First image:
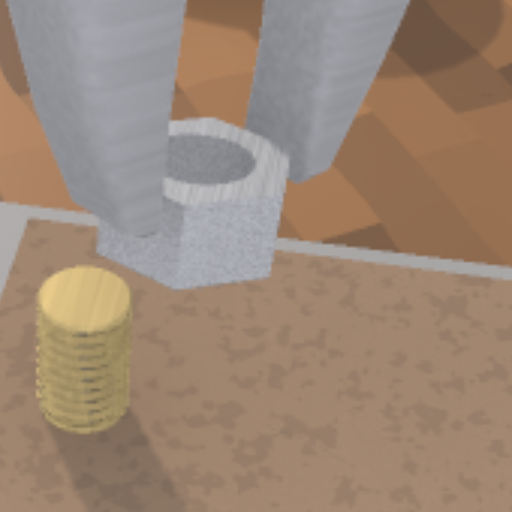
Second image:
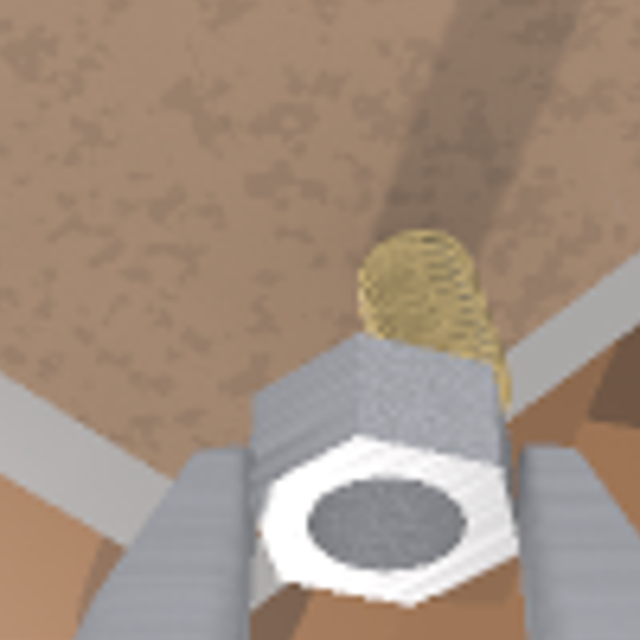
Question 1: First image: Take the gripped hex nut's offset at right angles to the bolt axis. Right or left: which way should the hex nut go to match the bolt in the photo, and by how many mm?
Left, 11.8 mm
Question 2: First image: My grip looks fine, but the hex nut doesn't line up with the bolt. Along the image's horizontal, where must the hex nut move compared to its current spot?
To the left of it.
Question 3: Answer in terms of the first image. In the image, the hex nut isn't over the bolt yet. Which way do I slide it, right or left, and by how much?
Left, 11.8 mm
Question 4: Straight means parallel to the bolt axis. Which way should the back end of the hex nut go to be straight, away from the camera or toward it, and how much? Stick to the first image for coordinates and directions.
Toward the camera, 11.0 degrees.
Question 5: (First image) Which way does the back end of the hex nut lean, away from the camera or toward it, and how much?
Away from the camera, 11.0 degrees.
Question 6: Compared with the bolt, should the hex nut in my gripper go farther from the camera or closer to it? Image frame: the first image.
It should go farther from the camera.
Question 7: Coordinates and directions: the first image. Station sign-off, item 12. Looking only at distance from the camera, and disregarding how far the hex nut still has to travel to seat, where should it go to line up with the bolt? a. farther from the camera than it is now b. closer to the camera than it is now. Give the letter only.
a
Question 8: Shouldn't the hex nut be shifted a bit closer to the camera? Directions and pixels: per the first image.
No
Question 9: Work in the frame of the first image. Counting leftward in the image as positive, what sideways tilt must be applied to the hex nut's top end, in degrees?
2.3°
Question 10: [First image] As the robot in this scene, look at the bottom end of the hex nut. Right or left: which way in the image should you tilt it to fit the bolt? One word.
right
